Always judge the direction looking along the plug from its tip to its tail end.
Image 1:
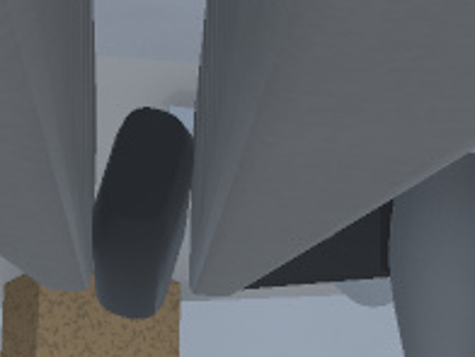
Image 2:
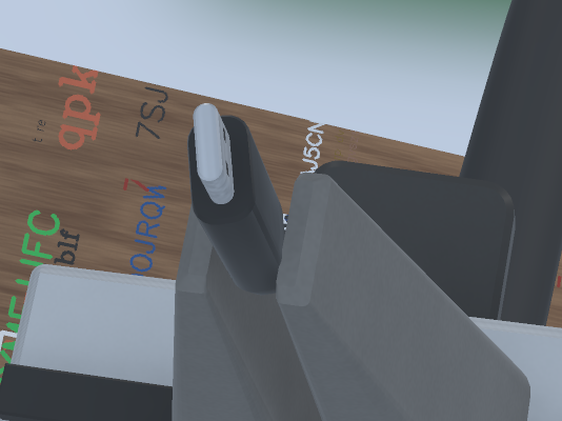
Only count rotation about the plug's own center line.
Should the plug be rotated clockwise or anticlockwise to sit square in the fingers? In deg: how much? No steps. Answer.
15 degrees clockwise
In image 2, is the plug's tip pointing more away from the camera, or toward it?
toward
